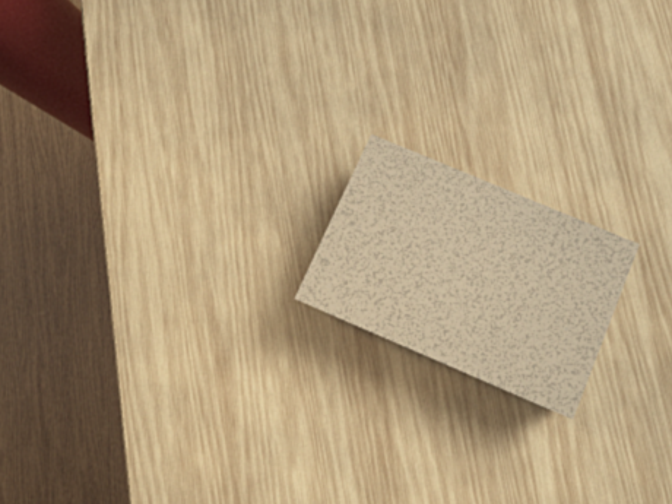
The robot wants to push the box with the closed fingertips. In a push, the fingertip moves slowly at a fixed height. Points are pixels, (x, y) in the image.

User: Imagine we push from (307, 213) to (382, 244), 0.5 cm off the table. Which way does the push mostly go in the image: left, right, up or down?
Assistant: right

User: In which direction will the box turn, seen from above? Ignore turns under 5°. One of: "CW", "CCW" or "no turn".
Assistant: no turn
